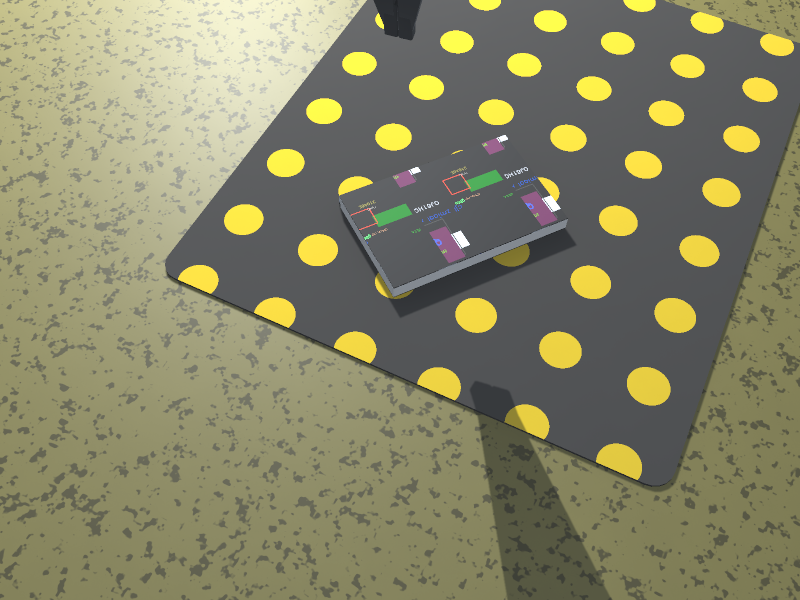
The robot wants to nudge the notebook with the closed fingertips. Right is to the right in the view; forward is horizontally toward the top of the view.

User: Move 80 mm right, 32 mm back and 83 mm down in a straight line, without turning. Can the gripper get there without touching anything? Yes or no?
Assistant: Yes
